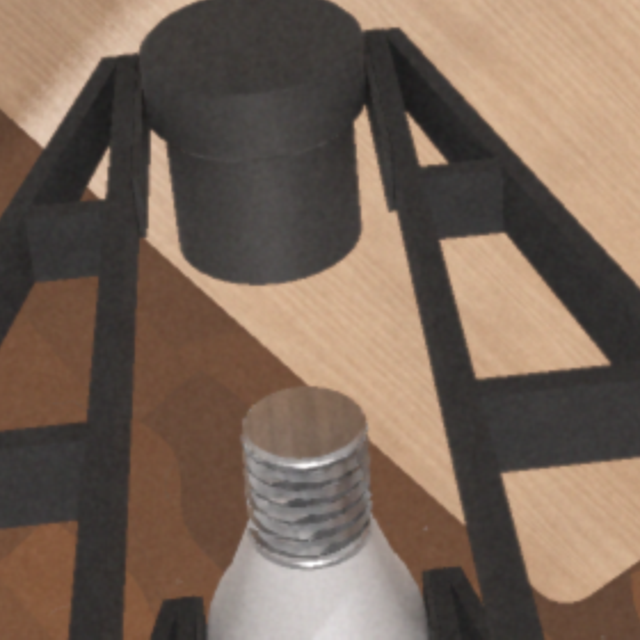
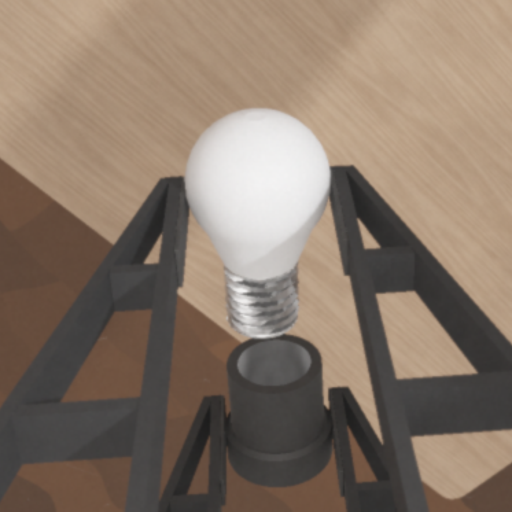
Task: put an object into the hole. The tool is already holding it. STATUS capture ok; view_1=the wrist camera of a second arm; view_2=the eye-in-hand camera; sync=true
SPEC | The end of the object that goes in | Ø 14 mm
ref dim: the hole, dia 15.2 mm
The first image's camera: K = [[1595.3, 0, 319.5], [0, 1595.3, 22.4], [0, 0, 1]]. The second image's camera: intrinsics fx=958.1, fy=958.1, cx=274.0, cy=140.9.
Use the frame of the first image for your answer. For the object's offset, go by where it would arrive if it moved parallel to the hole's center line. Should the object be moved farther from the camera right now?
Yes
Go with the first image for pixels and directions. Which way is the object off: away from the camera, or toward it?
toward
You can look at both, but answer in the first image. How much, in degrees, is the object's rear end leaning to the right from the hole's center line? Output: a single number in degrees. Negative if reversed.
-2
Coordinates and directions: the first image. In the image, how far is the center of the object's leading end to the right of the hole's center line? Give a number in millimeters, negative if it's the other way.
+1.5
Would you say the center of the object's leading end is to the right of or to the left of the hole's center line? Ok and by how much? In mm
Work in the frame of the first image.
right, 1.5 mm
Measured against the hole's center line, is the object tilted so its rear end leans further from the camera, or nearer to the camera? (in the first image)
nearer
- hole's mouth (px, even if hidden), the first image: (270,231)
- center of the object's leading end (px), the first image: (303,421)
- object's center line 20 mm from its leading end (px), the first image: (313,568)
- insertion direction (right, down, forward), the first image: [-0.07, -0.90, -0.43]
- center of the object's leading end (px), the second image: (262,317)
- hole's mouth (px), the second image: (274,362)
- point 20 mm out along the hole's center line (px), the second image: (268,280)
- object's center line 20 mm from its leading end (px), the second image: (259,228)
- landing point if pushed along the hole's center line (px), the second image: (268,393)
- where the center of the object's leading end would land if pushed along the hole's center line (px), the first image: (290,281)
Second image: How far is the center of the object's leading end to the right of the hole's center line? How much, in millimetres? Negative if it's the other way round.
-1.6
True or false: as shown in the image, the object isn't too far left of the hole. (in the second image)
False
